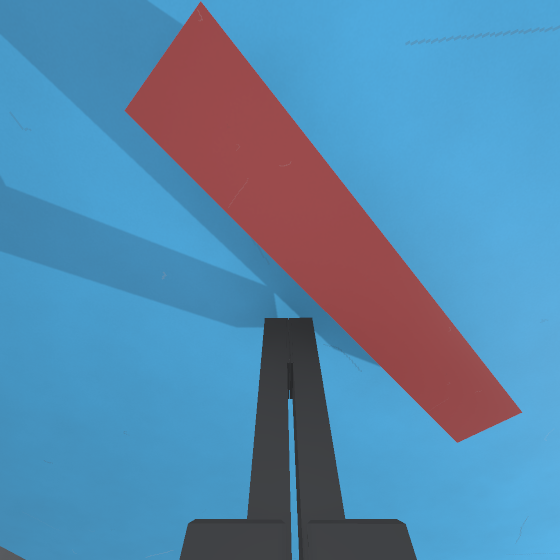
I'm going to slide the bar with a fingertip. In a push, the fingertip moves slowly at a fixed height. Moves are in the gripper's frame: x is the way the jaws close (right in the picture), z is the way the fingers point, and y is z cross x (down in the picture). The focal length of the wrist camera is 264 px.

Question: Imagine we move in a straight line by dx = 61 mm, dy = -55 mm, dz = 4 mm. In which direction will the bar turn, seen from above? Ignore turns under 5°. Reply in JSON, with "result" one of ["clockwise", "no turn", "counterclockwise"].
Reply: {"result": "counterclockwise"}

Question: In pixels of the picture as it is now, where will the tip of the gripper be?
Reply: [474, 196]

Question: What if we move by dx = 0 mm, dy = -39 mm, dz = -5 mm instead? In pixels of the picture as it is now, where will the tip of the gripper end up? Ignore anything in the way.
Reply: [289, 255]

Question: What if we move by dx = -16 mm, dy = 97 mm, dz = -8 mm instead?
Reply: [260, 475]

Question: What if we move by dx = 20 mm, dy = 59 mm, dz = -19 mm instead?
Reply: [331, 459]

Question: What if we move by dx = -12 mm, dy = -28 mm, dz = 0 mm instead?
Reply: [255, 276]

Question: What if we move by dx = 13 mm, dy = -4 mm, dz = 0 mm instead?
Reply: [319, 327]
